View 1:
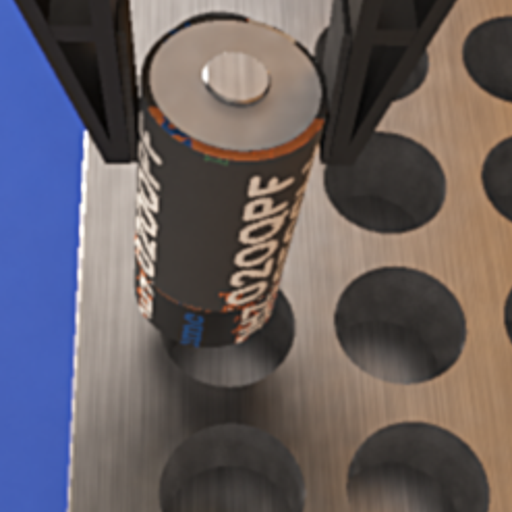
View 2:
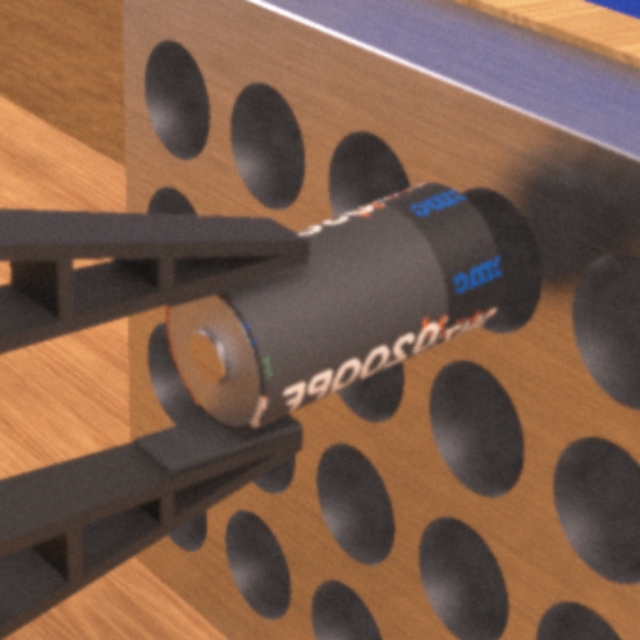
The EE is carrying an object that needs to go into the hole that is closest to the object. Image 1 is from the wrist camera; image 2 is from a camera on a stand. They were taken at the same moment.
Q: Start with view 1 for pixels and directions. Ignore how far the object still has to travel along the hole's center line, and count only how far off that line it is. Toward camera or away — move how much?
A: 1.6 mm toward the camera.
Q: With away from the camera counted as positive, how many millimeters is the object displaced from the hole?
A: 1.6 mm
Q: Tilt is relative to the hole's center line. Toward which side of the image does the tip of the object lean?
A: Left
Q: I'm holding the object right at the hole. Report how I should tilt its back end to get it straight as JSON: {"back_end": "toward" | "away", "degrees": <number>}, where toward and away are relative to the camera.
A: {"back_end": "toward", "degrees": 3}
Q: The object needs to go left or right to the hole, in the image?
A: Right
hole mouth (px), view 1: x=228, y=324
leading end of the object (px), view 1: x=205, y=287
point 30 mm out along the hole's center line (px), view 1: x=231, y=237
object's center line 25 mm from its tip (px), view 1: x=218, y=200
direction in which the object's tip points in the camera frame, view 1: [-0.14, 0.44, 0.89]
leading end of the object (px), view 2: x=450, y=255
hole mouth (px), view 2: x=489, y=261
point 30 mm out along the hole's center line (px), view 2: x=355, y=300
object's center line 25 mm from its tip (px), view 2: x=337, y=302
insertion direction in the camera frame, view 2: [0.78, -0.24, 0.57]
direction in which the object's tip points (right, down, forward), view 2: [0.76, -0.33, 0.56]
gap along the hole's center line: 11.2 mm
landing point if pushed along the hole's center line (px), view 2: x=498, y=241
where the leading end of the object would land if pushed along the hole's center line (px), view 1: x=205, y=316
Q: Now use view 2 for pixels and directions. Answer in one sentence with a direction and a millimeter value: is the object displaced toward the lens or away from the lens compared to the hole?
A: It is displaced 3.8 mm toward the lens.
